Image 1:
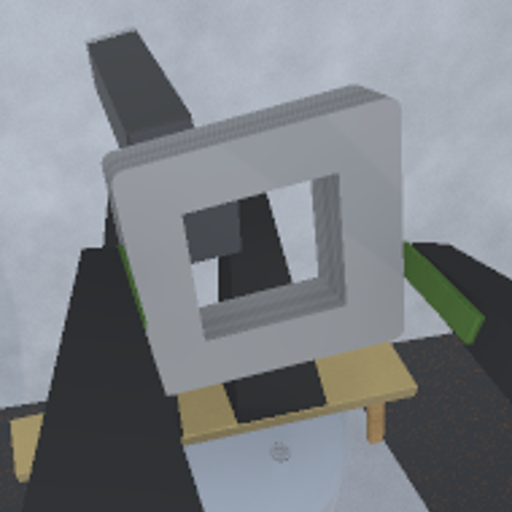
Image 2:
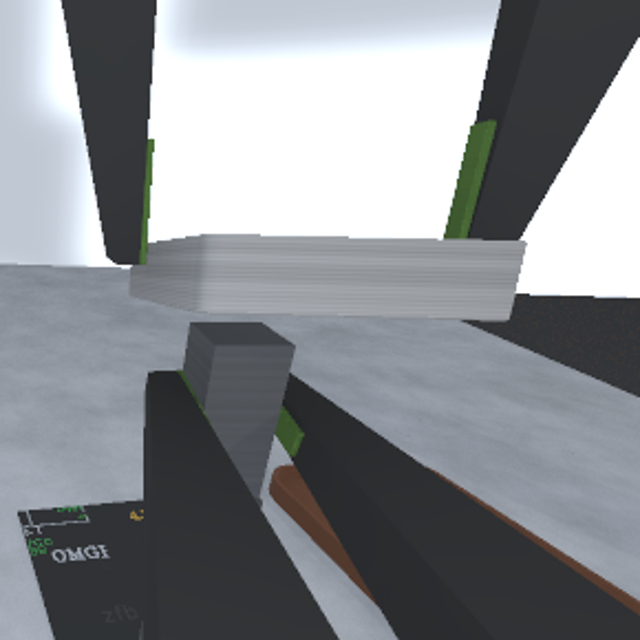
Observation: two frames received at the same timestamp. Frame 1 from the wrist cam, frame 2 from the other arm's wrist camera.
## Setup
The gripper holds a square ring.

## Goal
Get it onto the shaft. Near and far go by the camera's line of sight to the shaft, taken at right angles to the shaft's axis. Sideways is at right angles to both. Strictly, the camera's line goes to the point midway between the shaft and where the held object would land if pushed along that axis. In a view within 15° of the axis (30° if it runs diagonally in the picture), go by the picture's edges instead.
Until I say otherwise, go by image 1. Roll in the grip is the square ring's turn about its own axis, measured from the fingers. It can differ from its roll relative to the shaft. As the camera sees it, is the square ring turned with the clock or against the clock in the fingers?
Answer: against
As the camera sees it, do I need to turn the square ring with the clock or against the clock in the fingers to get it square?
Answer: with
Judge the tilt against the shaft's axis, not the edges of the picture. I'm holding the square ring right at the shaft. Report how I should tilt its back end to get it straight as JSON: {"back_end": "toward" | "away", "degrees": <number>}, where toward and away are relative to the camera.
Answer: {"back_end": "away", "degrees": 10}
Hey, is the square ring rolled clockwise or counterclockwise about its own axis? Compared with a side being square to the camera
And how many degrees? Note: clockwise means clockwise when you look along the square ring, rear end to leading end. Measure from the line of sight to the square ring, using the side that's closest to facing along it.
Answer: clockwise, 28°
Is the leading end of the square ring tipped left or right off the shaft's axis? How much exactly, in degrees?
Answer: left, 5°
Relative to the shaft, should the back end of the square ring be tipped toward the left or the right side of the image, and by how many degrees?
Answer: Toward the left side, 5 degrees
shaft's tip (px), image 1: [203, 232]
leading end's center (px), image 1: [245, 235]
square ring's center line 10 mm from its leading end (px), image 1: [266, 260]
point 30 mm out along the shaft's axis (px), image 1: [263, 349]
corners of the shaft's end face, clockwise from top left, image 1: [162, 212], [237, 193], [241, 251], [171, 268]
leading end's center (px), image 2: [277, 305]
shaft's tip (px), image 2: [239, 332]
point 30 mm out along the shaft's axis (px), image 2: [275, 147]
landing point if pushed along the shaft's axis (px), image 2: [272, 331]
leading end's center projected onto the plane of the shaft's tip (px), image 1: [236, 220]
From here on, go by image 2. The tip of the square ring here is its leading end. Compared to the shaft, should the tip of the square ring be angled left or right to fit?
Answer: Left.
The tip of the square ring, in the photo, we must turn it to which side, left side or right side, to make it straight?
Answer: left
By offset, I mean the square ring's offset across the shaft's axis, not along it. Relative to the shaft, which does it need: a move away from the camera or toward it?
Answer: toward
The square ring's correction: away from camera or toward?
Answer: Toward the camera.
